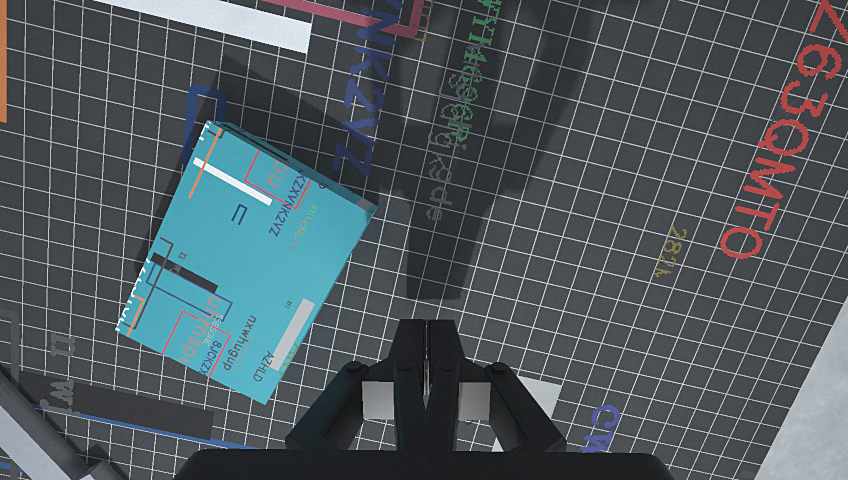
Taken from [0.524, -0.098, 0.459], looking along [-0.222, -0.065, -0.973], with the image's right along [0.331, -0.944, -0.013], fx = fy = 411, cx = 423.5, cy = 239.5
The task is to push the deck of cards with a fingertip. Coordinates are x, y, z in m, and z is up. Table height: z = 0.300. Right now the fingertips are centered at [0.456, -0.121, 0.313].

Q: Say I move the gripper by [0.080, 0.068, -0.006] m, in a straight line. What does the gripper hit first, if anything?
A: The deck of cards

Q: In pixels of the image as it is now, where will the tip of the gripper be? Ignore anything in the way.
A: [318, 66]
